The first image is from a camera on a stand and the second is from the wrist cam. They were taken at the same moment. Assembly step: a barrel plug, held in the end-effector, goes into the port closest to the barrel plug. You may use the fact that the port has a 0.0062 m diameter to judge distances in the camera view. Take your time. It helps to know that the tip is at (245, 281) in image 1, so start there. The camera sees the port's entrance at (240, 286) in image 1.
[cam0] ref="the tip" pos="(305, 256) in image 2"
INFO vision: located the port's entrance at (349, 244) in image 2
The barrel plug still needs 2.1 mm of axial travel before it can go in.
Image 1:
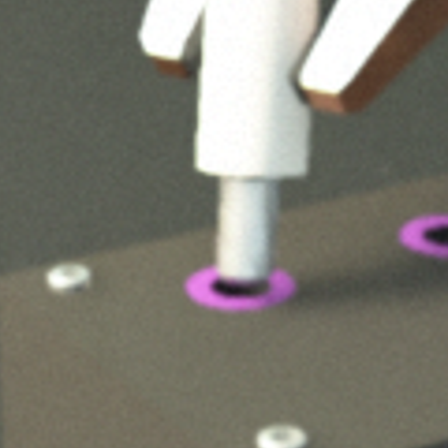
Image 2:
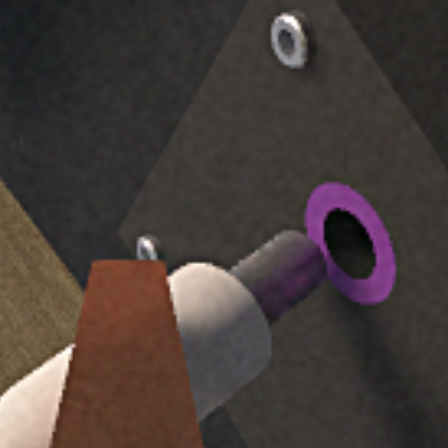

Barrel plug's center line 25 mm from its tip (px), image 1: (261, 21)
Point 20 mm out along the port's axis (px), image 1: (240, 93)
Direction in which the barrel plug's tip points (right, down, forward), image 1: [-0.05, 0.98, 0.20]
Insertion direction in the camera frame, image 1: [0.03, 0.91, 0.42]
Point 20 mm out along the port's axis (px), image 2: (142, 349)
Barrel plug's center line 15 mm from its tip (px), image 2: (185, 346)
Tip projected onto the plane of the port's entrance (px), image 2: (325, 246)
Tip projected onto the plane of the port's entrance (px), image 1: (245, 300)

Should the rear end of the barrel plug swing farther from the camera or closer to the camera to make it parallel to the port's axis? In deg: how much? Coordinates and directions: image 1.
Closer, 13 degrees

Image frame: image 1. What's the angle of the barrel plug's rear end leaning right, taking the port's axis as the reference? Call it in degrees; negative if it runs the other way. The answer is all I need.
4

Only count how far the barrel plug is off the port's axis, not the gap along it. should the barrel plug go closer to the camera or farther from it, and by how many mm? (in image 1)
farther from the camera, 3 mm

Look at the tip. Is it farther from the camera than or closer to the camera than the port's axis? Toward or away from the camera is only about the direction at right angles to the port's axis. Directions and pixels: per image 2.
Farther

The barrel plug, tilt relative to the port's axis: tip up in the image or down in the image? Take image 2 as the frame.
Up
